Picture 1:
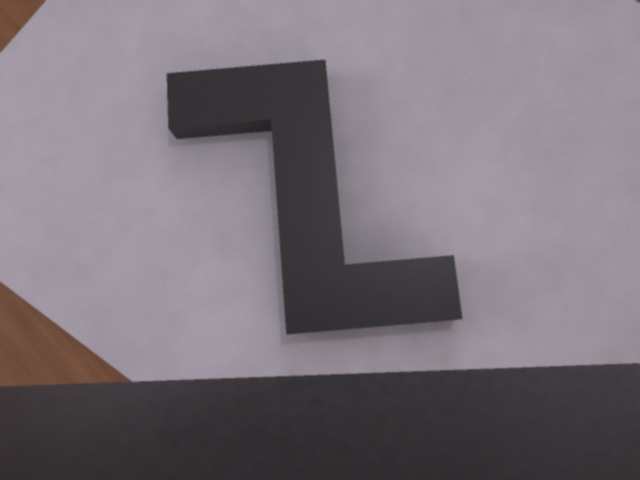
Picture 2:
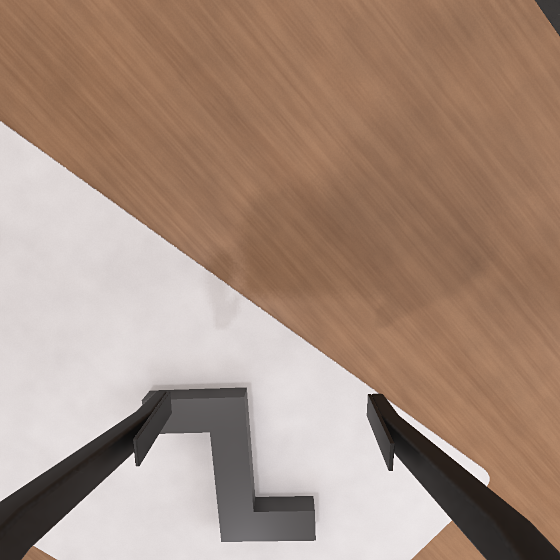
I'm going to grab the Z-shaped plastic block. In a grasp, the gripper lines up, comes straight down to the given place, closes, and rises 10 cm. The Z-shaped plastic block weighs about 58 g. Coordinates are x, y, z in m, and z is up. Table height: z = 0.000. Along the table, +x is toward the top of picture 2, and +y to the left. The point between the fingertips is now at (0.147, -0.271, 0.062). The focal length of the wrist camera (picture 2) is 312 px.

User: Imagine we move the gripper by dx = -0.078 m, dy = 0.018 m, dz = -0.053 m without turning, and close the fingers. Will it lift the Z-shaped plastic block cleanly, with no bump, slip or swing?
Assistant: Yes

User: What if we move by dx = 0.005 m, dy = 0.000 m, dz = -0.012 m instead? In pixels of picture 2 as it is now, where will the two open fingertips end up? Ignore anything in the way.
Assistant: (179, 380) and (361, 382)

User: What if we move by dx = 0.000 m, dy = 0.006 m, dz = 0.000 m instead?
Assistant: (160, 402) and (355, 404)
